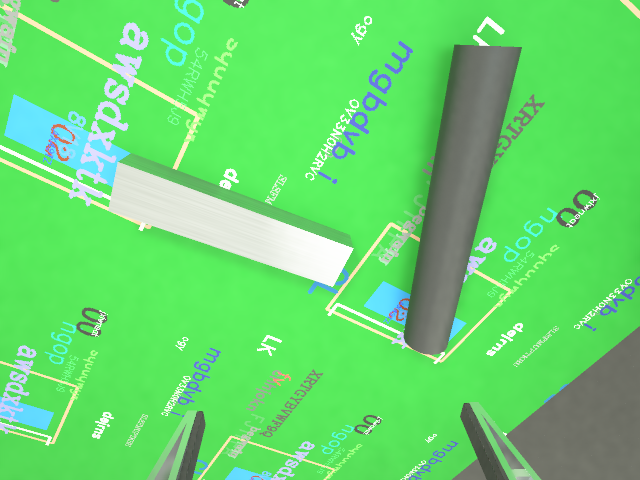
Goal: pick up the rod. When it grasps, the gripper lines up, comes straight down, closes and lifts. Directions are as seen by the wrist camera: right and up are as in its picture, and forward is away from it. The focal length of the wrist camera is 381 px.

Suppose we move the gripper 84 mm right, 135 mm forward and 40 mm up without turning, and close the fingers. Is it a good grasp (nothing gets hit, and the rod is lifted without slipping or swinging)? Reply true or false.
true

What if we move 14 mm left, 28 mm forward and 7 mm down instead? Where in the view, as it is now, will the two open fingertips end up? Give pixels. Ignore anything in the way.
[190, 402] and [400, 396]

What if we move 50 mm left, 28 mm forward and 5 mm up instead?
[97, 370] and [308, 364]

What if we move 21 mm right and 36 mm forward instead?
[282, 376] and [478, 370]

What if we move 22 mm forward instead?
[223, 389] and [439, 383]
